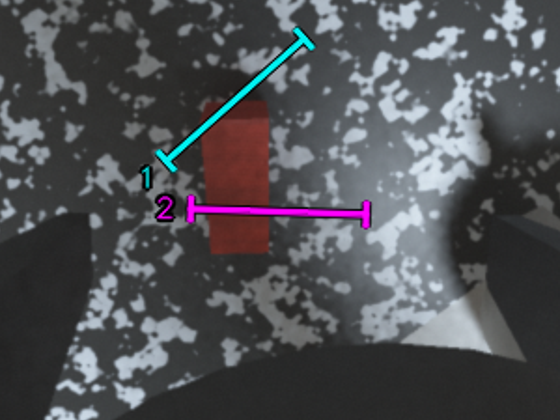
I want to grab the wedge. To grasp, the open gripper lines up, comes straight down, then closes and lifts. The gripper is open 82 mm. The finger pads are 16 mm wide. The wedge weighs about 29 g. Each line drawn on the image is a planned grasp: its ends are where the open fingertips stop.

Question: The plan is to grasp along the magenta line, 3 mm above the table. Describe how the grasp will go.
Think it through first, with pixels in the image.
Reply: Open fingertips: (190, 208) and (366, 214)
Way in: clear.
The fingers overlap it by 11 mm from their tips.
Width at the pads: 34 mm
Once gripped, the pads press on it head-on.
Weight: about 29 g
Center of mass: (237, 165), 25 mm horizontally from the middle of where it's gripped
The pads can hold that.
Answer: It's held firmly, and lifts cleanly.
